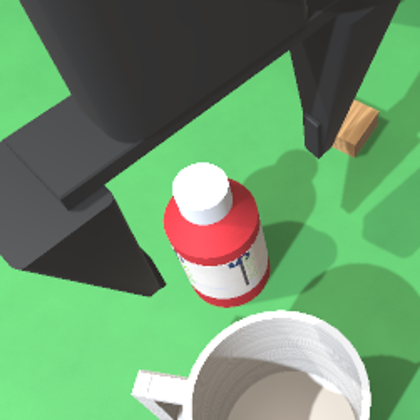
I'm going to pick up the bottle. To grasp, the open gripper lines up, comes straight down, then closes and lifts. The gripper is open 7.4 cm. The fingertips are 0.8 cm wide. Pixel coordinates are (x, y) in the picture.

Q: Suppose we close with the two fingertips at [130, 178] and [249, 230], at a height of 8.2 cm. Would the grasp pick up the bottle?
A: Yes
